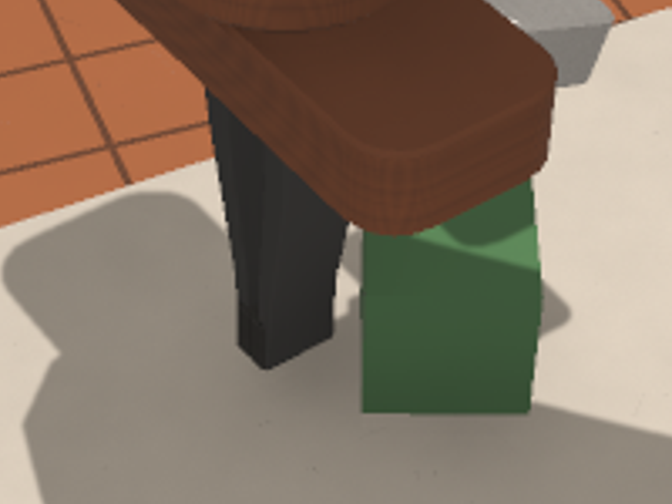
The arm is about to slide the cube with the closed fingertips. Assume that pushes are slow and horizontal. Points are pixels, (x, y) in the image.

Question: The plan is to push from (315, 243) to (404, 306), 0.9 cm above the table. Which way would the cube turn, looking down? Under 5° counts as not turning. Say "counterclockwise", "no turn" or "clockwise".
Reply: no turn
